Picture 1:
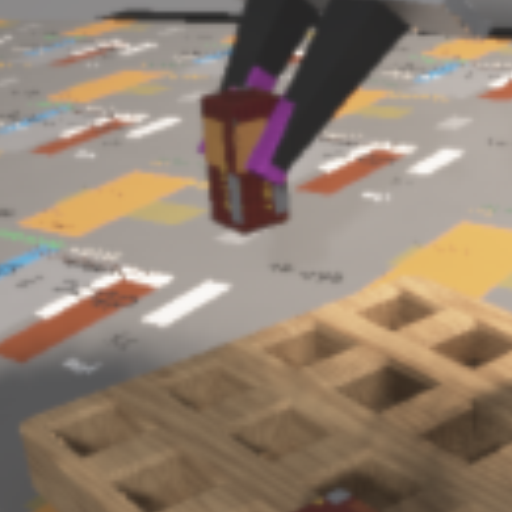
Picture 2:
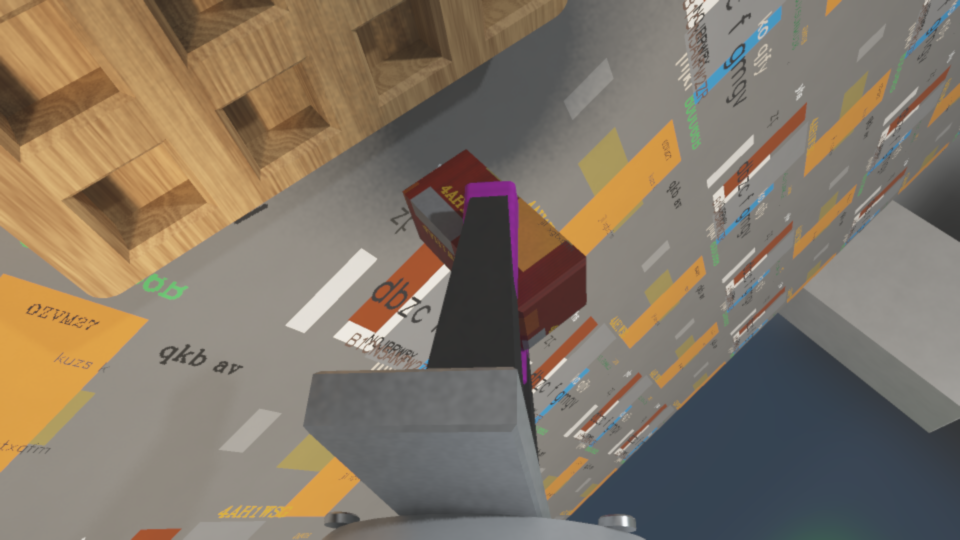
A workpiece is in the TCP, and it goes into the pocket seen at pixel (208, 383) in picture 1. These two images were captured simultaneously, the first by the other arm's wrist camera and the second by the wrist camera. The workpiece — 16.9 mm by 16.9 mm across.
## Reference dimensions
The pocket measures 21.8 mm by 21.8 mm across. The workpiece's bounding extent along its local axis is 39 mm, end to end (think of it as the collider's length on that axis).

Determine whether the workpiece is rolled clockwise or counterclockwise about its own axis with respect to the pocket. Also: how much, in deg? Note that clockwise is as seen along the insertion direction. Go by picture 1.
0°
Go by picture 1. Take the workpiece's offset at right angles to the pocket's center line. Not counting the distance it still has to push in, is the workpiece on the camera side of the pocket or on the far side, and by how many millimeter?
On the far side, 11.9 mm.
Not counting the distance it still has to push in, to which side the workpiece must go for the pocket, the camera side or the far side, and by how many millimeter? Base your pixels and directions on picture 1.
To the camera side, 11.9 mm.
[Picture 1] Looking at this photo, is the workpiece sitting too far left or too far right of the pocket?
It's sitting too far right.
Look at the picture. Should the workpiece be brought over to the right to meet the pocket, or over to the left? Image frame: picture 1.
left
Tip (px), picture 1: (251, 222)
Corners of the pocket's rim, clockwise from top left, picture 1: (159, 382), (218, 360), (257, 383), (196, 408)
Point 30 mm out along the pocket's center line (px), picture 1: (196, 292)
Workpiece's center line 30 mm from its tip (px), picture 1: (242, 125)
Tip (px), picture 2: (440, 193)
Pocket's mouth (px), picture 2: (405, 47)
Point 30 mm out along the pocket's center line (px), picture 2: (474, 104)
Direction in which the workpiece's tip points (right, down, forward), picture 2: [-0.60, -0.62, 0.50]
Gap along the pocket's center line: 45.5 mm
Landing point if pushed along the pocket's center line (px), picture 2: (338, 92)
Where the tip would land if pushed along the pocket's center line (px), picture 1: (264, 359)
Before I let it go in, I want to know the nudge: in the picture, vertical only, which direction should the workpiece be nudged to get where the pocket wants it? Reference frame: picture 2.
Up
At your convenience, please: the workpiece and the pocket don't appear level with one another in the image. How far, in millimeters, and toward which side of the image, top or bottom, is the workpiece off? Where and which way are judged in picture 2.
Toward the bottom, 20.3 mm
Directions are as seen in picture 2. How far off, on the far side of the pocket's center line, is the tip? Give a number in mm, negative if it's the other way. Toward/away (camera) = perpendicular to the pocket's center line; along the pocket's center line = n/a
-7.7
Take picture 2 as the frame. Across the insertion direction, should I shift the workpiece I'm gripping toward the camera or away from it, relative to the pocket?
I should shift it away from the camera.
